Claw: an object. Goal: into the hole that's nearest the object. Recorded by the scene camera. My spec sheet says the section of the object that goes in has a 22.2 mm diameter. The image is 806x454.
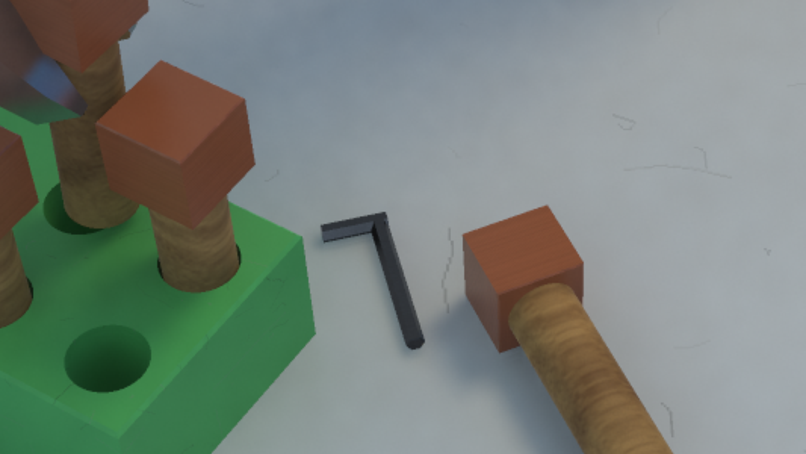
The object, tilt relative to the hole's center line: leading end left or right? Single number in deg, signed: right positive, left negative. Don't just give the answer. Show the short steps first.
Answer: Leading end at [103, 204]
50 mm back along its center line: [83, 84]
If it were straight, that would be at [73, 82]
The difference has a component of 8.9 px right
At about 3.68 px/mm, that's 8.9 / 3.68 = 2.4 mm
Its rear end leans asin(2.4 / 50) = 3° that way, so its leading end points left
Answer: -3

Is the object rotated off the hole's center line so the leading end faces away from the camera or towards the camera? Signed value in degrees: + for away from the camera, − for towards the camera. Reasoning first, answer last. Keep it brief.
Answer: If it were straight, the object would be seen about 44° from end-on
It's seen about 42° from end-on
Its rear end leans 44 - 42 = 2° towards the camera, so its leading end points away from the camera
Answer: 2

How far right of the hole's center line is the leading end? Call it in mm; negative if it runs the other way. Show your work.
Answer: Leading end at [103, 204], hole at [84, 204]
Gap along the axis ≈ 2.2 mm
Pushed straight in, it lands at [104, 209]
Its miss has a component of 18.1 px right
Scale that way ≈ 3.45 px/mm
Offset = 18.1 / 3.45 = 5.2 mm
Answer: 5.2

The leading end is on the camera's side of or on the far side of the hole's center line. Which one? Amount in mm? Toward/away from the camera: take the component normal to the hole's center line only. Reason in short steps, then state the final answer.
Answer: Leading end at [103, 204], hole at [84, 204]
Gap along the axis ≈ 2.2 mm
Pushed straight in, it lands at [104, 209]
Its miss has a component of 9.3 px towards the camera
Scale that way ≈ 2.48 px/mm
Offset = 9.3 / 2.48 = 3.8 mm
Answer: 3.8 mm to the camera's side
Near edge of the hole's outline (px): [91, 233]
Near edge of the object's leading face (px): [108, 227]
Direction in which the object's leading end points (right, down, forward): [-0.06, 0.60, 0.80]
